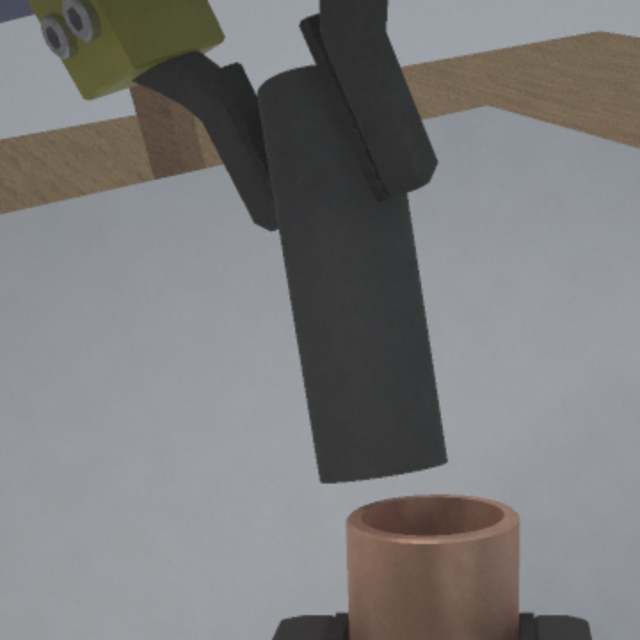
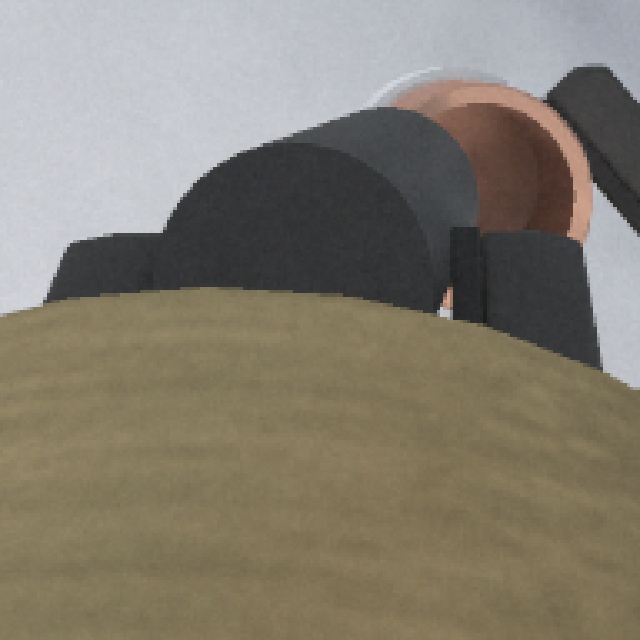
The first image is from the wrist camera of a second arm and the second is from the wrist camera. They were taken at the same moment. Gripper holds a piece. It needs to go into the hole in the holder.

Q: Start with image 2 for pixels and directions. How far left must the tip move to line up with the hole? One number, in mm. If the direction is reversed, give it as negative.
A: -10.5

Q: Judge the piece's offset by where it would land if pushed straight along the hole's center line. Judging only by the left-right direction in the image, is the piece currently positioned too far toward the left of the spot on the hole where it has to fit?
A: Yes

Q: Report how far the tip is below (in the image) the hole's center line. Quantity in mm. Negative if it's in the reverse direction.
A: -0.2

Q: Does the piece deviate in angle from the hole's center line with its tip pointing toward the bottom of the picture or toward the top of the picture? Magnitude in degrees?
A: up, 1°

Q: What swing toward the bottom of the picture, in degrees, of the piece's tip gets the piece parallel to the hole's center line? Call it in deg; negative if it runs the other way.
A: +1

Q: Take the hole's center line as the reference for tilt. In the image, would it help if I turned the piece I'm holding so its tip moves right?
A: No

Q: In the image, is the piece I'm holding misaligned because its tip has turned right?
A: Yes
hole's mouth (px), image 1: (433, 514)
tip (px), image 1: (384, 471)
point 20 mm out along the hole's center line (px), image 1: (431, 371)
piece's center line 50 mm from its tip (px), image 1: (330, 127)
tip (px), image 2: (385, 200)
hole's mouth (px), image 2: (481, 197)
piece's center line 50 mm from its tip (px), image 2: (304, 275)
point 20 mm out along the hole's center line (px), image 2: (510, 216)
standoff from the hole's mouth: 4.6 mm
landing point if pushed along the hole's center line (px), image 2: (382, 196)
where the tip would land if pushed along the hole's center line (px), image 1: (385, 501)

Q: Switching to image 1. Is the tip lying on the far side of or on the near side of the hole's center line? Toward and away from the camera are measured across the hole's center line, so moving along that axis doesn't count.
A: far side

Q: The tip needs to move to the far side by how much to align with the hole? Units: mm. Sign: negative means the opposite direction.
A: -8.0

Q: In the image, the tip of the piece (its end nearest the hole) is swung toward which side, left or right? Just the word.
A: right

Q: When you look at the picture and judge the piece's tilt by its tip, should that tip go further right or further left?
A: The tip should go further left.
